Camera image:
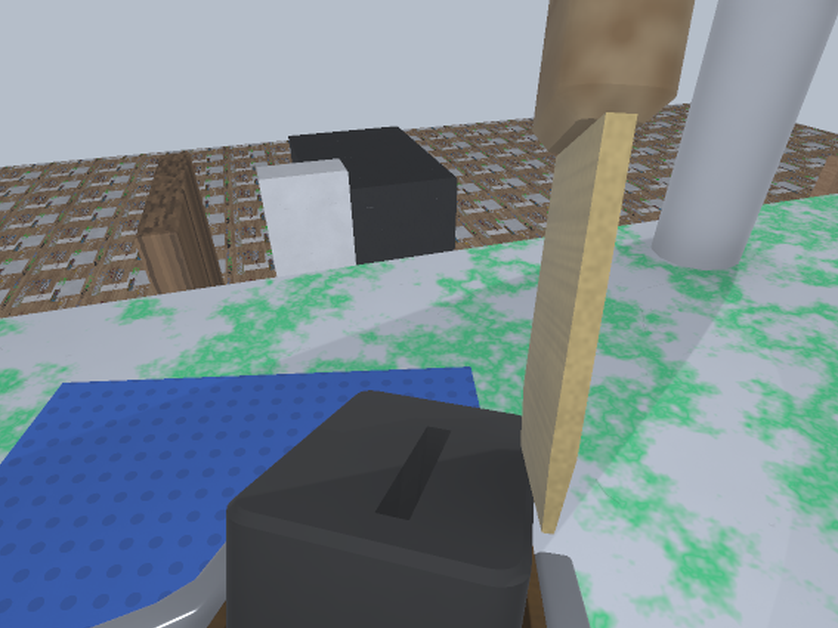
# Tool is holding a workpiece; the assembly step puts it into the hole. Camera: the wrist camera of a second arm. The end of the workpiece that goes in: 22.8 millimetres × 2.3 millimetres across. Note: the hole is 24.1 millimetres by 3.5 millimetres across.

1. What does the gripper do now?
Twist the workpiece 8° clockwise, as seen from its tail end. Move the workpiece 13.2 mm left and 1.2 mm away from the camera. Then push it straight in.
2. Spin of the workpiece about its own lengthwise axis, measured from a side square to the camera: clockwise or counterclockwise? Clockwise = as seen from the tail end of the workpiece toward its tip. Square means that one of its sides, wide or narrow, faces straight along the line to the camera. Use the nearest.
Counterclockwise
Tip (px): (534, 481)
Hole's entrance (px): (419, 464)
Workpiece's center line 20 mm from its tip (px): (561, 305)
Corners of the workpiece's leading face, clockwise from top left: (520, 444), (529, 445), (554, 534), (541, 532)
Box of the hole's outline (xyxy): [374, 426, 451, 520]
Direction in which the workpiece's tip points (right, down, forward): [-0.08, 0.97, 0.24]
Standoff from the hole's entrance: 0.8 mm
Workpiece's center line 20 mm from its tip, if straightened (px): (563, 305)
